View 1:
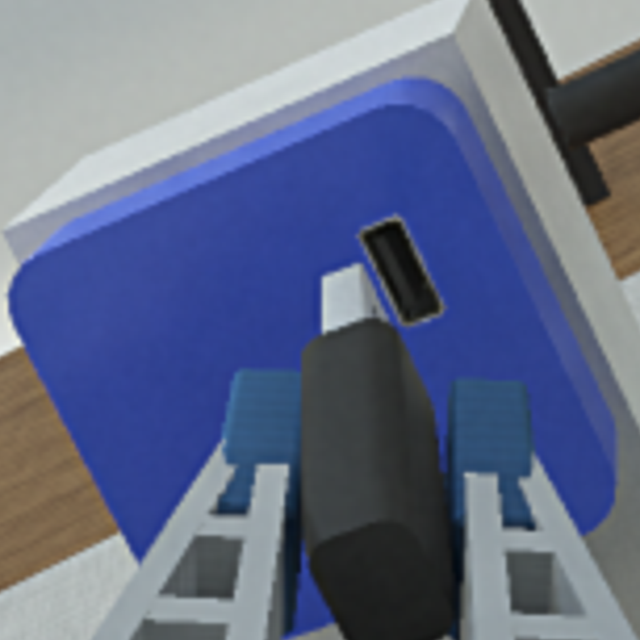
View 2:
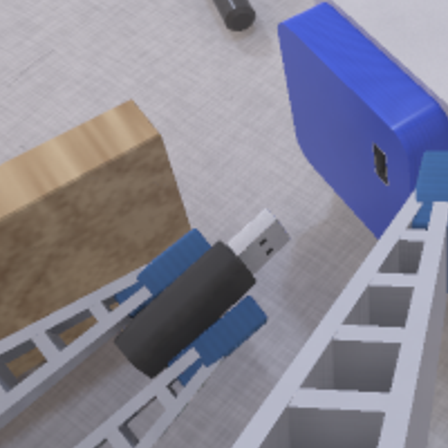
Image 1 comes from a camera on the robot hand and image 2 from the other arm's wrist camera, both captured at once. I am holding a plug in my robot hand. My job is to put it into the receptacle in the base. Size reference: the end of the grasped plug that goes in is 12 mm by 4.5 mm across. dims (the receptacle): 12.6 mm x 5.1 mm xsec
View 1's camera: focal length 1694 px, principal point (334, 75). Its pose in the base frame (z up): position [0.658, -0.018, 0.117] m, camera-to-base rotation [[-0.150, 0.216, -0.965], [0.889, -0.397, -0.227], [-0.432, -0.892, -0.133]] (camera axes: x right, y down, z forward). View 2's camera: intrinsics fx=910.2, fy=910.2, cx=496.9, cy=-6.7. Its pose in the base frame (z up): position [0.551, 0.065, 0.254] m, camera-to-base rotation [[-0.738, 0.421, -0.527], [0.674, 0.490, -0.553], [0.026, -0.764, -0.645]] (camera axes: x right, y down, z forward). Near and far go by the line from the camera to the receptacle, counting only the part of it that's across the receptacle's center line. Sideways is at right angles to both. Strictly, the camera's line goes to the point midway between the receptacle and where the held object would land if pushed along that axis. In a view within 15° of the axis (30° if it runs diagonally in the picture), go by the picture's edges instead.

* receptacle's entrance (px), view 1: (401, 271)
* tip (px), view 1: (363, 317)
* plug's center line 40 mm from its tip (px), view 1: (380, 578)
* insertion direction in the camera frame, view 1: [0.17, -0.22, 0.96]
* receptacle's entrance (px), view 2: (380, 164)
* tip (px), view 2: (279, 223)
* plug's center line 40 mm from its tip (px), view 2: (138, 354)
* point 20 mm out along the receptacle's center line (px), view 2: (315, 204)
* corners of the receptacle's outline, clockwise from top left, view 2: (373, 142), (385, 154), (387, 185), (376, 173)
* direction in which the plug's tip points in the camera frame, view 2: [0.67, -0.62, 0.41]
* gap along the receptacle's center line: 31.3 mm
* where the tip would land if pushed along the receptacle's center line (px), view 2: (386, 157)
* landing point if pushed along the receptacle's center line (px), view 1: (403, 221)
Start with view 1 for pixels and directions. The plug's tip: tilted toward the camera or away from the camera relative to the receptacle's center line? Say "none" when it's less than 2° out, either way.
toward
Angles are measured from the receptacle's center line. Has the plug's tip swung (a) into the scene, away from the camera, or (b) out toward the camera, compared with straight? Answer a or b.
b
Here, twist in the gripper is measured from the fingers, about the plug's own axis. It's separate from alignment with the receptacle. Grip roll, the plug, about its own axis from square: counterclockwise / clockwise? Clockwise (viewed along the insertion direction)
counterclockwise
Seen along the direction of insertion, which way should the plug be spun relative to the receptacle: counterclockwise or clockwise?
It should be spun counterclockwise.
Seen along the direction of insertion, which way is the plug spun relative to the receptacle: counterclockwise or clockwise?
It's spun clockwise.
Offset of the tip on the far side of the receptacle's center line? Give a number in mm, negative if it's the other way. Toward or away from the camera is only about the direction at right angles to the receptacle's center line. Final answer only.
-6.0
